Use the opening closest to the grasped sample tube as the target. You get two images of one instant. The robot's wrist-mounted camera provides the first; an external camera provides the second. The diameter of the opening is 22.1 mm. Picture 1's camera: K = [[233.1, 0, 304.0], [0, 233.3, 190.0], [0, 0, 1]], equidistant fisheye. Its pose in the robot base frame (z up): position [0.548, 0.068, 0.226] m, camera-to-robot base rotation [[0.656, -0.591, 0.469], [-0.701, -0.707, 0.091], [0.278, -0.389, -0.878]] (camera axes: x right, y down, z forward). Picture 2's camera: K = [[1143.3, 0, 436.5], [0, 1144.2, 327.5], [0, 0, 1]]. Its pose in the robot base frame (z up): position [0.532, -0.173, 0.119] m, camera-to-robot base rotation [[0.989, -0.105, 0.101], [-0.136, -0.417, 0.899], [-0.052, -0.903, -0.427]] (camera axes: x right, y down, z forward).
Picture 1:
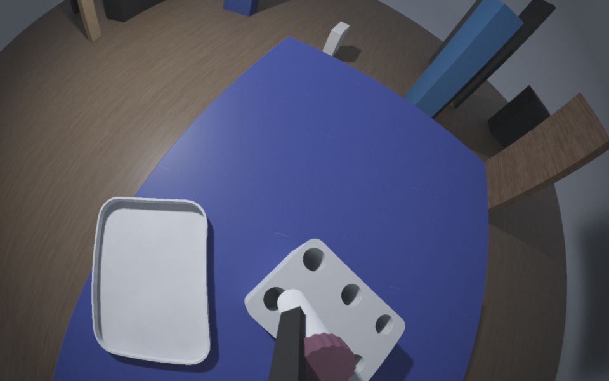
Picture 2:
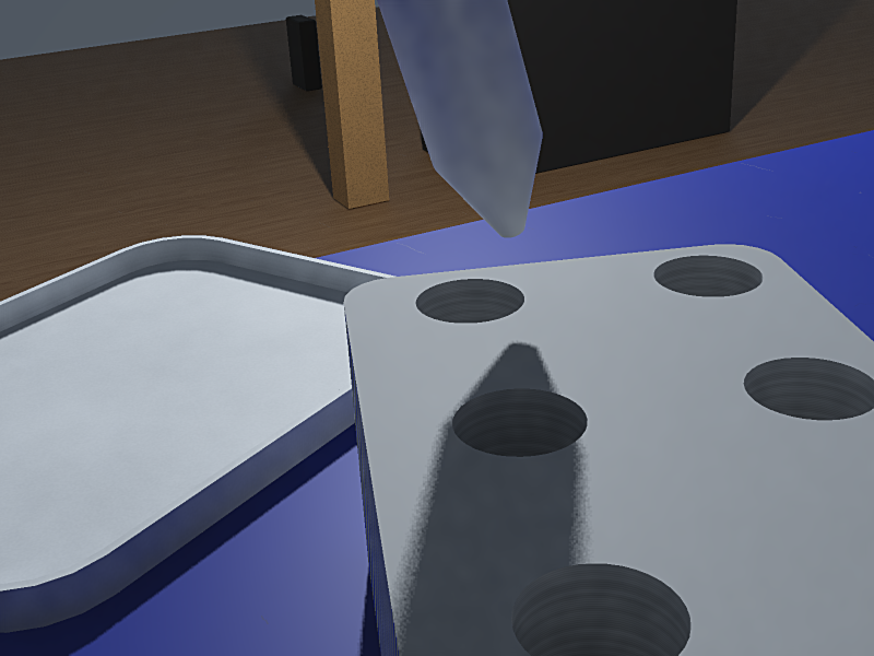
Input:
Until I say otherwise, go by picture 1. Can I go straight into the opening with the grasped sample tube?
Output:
No. Tilt the grasped sample tube's rear end 3° right and 18° up in the image, pivoting on its tip. Shift the grasped sample tube 6.9 mm left and 5.5 mm down in the image. Then slide it straight in.
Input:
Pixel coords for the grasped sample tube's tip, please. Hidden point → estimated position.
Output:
(288, 294)
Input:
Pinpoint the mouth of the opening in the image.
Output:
(276, 299)
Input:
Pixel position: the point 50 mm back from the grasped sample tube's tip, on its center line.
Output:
(301, 321)
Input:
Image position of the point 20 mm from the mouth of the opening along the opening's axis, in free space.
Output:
(280, 301)
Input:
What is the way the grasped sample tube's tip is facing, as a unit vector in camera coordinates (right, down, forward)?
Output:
[-0.22, 0.09, 0.97]
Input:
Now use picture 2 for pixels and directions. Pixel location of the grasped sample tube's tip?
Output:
(511, 229)
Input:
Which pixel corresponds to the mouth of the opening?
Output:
(470, 300)
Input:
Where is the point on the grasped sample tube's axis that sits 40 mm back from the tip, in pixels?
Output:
(456, 47)
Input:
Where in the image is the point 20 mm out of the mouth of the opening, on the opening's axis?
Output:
(466, 206)
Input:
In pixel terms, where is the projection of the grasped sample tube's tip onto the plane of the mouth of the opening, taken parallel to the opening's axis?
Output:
(513, 298)
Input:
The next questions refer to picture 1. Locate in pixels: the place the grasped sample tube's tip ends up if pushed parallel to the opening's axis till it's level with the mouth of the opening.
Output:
(284, 293)
